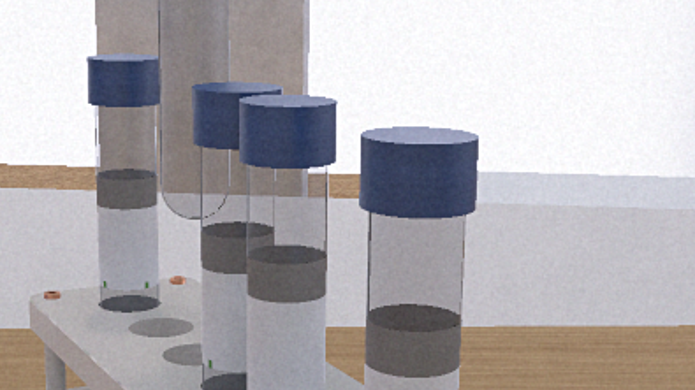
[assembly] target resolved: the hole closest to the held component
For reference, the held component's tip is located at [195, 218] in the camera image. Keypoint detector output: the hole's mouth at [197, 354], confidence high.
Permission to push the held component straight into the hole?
Yes. It's lined up and straight, so push it straight in.
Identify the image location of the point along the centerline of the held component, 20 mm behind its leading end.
[194, 122]
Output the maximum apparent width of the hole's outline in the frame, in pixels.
70
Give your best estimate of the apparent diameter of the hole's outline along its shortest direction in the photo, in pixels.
22
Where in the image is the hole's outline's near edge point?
[197, 365]
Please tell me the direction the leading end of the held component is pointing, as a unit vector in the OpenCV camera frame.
[-0.01, 0.97, 0.25]
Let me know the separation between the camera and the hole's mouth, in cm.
27.3 cm
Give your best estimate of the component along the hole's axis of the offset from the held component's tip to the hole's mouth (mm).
30
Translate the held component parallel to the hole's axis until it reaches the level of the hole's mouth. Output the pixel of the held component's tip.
[196, 354]
